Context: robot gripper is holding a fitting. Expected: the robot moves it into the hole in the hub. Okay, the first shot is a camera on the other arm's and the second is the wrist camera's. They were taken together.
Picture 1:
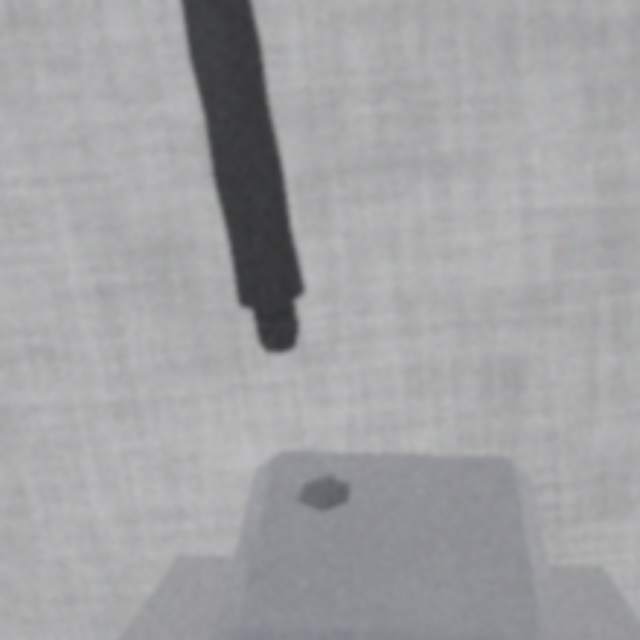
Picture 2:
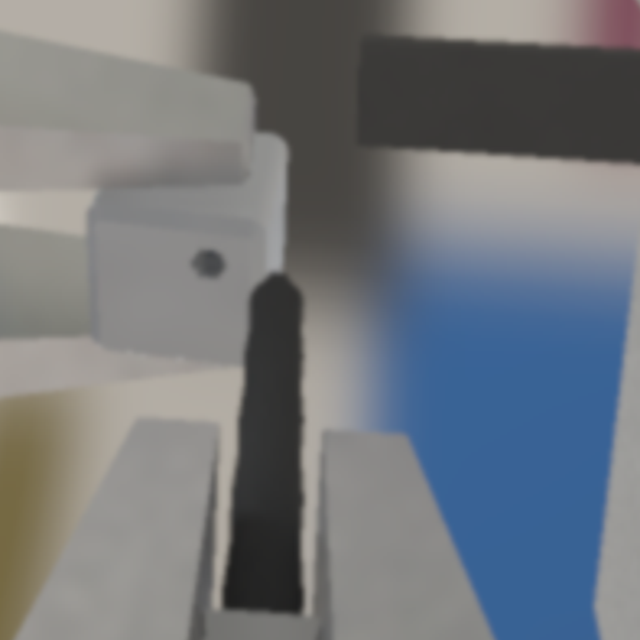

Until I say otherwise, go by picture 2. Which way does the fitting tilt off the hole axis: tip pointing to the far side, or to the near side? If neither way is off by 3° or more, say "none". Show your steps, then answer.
If it were straight, the fitting would be seen about 38° from end-on
It's seen about 28° from end-on
Its tail end leans 38 - 28 = 10° to the near side, so its tip points to the far side
Final answer: Far side
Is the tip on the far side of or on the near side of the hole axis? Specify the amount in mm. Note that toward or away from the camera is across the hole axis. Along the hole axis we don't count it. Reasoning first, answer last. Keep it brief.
Picture 2: tip at (277, 281), hole at (208, 264)
Picture 1: tip at (281, 347), hole at (324, 491)
Let g be the gap along the axis, d the offset away from picture 2's camera, and s the offset to the right in picture 2
s ≈ 8.1 mm
In picture 2 it looks -0.4 mm out along the axis: 0.62 g + 0.78 d - 0.04 s = -0.4
In picture 1 it looks 11.3 mm out along the axis: 0.8 g - 0.16 d + 0.57 s = 11.3
Solving: g = 7.2 mm, d = -5.8 mm
Final answer: 5.8 mm to the near side
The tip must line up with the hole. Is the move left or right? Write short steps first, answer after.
Tip at (277, 281), hole at (208, 264)
Gap along the axis ≈ 7.2 mm
Pushed straight in, it lands at (285, 243)
Its miss has a component of 69.4 px right
Scale that way ≈ 8.57 px/mm
Offset = 69.4 / 8.57 = 8.1 mm
Final answer: Left
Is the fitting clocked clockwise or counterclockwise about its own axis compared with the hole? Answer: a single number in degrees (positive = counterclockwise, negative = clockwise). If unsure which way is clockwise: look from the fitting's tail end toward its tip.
0
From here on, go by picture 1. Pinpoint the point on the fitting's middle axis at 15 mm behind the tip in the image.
(248, 171)
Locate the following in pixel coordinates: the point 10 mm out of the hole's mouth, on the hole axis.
(324, 374)
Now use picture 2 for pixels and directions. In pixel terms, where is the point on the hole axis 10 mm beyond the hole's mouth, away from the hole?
(191, 320)
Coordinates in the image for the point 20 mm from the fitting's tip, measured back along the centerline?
(272, 388)
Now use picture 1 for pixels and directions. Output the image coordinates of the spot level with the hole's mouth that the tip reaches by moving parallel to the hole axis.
(283, 423)
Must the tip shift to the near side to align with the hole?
Yes
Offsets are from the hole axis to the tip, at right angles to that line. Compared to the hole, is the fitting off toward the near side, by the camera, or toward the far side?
Toward the far side, 9.4 mm.
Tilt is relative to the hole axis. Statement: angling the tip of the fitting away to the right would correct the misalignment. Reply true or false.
false
